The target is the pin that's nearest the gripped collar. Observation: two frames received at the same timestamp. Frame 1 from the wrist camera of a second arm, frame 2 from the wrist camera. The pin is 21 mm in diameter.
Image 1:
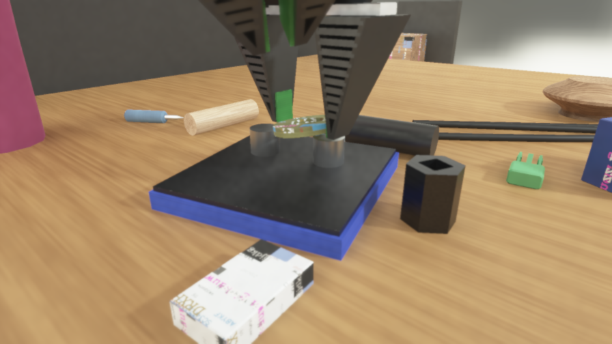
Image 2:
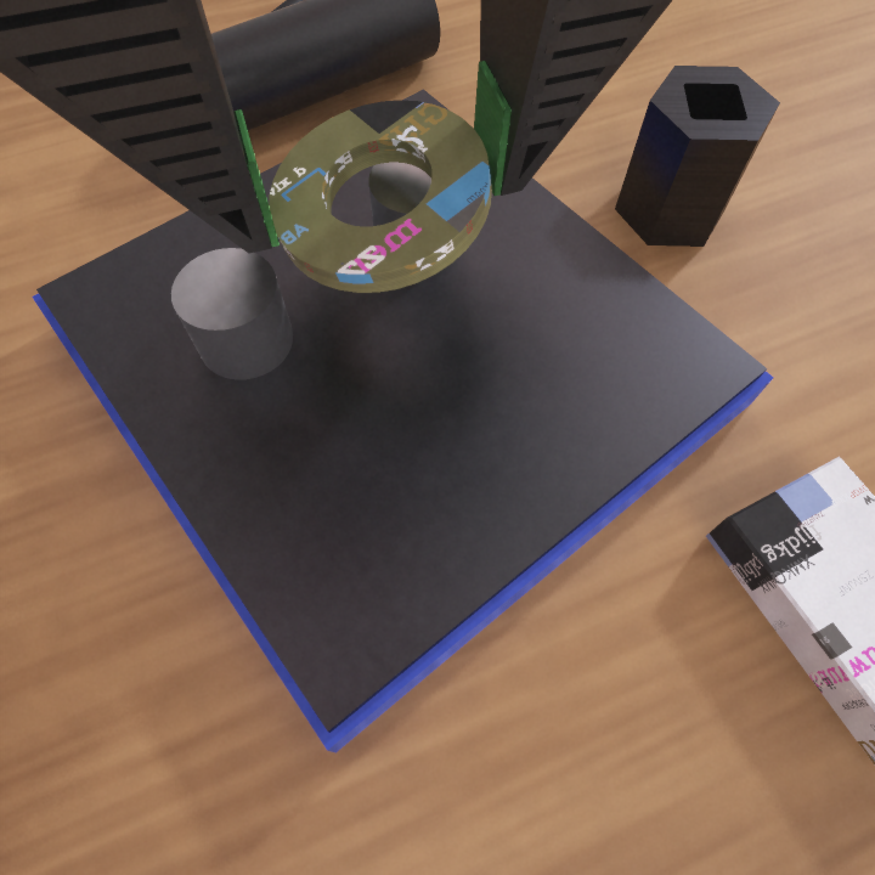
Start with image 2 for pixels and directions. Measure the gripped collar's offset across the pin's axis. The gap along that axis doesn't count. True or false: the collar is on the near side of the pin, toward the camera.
True
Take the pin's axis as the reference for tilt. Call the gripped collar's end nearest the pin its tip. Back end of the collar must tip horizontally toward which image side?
Right
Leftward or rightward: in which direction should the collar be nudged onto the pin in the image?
Rightward
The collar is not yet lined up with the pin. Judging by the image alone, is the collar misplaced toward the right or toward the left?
Toward the left
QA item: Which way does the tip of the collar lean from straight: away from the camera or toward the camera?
The tip leans 3° away from the camera.
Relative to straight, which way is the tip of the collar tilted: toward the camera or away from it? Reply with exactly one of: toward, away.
away
